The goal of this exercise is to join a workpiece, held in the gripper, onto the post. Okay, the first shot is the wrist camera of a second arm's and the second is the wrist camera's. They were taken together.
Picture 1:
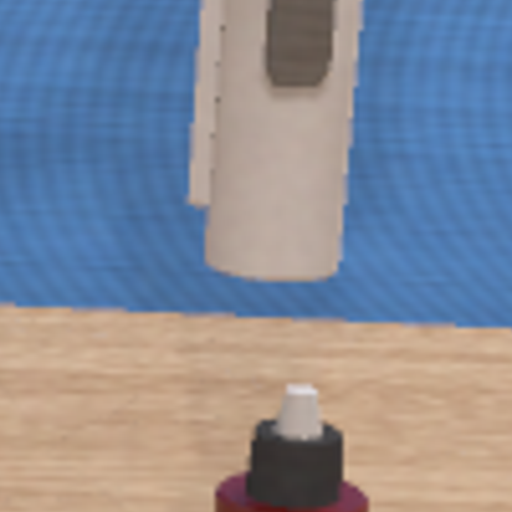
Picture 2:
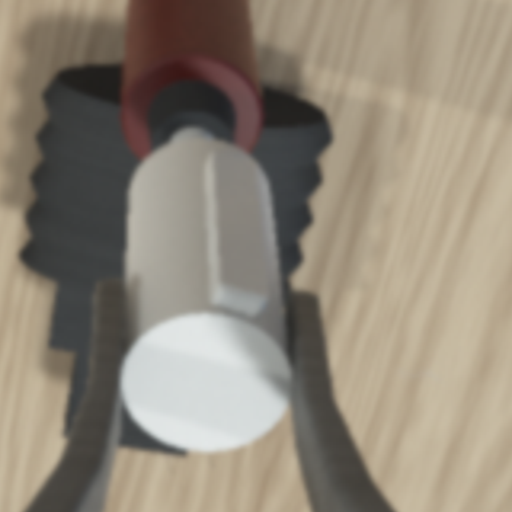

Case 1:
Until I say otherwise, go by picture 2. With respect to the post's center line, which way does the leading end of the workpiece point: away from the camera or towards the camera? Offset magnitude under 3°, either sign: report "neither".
neither
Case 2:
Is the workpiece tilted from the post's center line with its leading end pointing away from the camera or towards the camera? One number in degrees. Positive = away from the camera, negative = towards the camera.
0
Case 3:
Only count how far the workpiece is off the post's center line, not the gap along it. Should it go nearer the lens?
No
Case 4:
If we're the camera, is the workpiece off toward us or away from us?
toward us
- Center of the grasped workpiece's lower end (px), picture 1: (271, 265)
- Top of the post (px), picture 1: (301, 390)
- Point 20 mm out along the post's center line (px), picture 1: (315, 231)
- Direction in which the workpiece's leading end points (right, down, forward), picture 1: [-0.07, 0.95, 0.30]
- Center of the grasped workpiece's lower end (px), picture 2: (199, 197)
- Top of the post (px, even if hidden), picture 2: (193, 168)
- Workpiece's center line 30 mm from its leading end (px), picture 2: (205, 355)
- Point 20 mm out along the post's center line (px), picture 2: (195, 255)
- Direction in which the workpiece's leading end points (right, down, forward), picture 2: [0.08, -0.44, 0.90]
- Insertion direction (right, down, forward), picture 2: [0.08, -0.44, 0.90]
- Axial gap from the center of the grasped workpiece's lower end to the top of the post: 16 mm
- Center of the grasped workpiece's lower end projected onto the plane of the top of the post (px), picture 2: (196, 133)
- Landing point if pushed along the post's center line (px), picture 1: (261, 389)
